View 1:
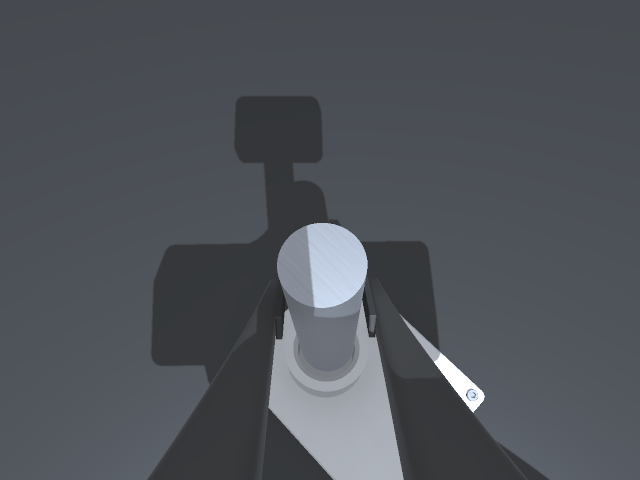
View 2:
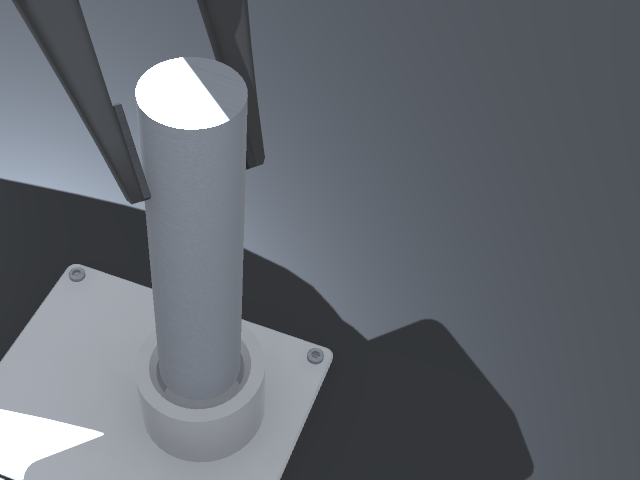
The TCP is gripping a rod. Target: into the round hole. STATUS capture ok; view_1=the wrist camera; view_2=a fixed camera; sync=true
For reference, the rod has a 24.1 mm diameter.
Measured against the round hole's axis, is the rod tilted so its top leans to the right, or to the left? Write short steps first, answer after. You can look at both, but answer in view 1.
Bottom at (327, 344)
50 mm back along its center line: (325, 317)
If it were straight, that would be at (330, 316)
The difference has a component of 4.4 px to the left
At about 2.72 px/mm, that's 4.4 / 2.72 = 1.6 mm
Its top leans asin(1.6 / 50) = 2° that way, so its bottom points to the right
So: left

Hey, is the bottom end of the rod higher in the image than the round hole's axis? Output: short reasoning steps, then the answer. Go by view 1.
Bottom at (327, 344), round hole at (326, 347)
Gap along the axis ≈ 1.5 mm
Pushed straight in, it lands at (327, 345)
Its miss has a component of 2.3 px toward the top of the picture
Scale that way ≈ 2.17 px/mm
Offset = 2.3 / 2.17 = 1.1 mm
So: yes

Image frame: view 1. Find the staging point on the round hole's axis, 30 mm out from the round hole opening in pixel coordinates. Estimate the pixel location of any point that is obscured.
(327, 332)

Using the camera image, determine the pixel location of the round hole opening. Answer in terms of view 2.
(200, 364)

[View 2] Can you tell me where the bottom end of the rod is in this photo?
(200, 365)

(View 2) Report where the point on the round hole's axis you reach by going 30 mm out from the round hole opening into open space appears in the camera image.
(195, 305)

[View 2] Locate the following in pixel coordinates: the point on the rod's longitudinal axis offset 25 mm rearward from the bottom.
(198, 315)

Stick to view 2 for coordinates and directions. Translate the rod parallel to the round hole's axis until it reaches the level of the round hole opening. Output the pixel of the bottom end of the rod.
(200, 368)
